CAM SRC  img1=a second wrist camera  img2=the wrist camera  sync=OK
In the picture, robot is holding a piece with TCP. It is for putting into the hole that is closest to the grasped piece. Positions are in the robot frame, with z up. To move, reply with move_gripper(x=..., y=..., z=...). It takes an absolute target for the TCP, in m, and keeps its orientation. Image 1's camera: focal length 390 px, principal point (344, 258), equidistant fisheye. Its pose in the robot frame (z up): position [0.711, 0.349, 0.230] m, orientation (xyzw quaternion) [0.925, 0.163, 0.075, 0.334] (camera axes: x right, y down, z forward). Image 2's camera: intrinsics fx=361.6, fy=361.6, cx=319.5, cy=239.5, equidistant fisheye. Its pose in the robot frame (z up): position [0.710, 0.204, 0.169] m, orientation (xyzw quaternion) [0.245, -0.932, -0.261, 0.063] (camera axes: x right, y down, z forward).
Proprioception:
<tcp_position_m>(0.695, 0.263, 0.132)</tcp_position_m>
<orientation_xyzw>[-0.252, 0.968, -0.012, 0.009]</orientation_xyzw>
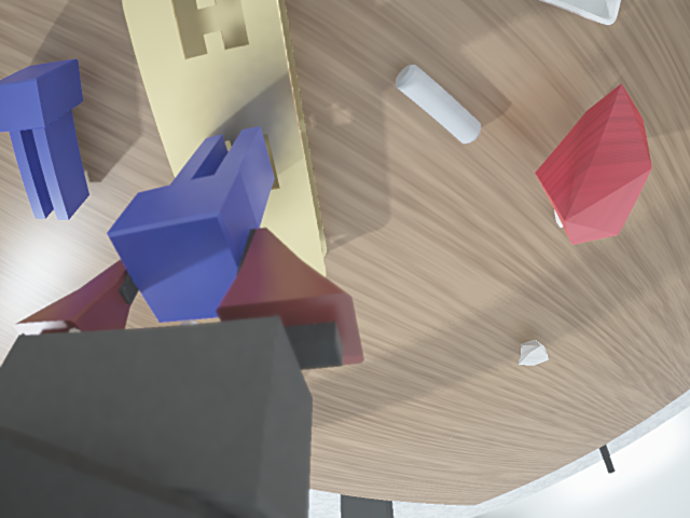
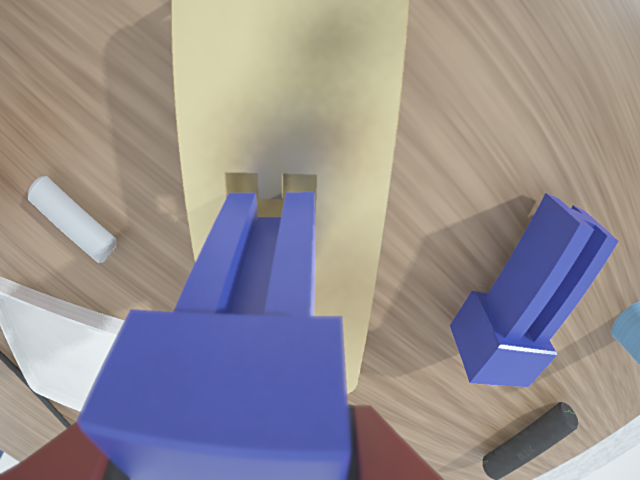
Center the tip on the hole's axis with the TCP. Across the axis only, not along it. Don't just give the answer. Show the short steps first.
Now at (0.695, 0.263, 0.132)
Move by (0.003, -0.004, 0.000)
x: 0.695 + 0.003 = 0.698
y: 0.263 - 0.004 = 0.259
z: 0.132 + 0.000 = 0.132
=> move_gripper(x=0.698, y=0.259, z=0.132)
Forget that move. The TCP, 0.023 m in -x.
move_gripper(x=0.672, y=0.263, z=0.132)
